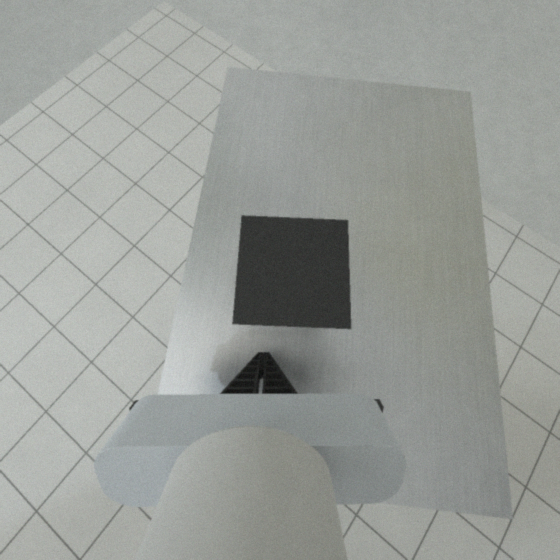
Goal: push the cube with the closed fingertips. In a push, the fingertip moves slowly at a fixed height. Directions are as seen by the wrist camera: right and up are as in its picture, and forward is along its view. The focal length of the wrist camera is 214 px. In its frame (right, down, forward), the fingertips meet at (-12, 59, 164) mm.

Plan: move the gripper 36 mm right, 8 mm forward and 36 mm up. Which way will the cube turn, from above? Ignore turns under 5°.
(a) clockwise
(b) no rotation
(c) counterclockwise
c

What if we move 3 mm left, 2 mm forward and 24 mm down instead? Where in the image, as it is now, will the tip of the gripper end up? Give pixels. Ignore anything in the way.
(259, 386)

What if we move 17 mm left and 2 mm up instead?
(240, 354)
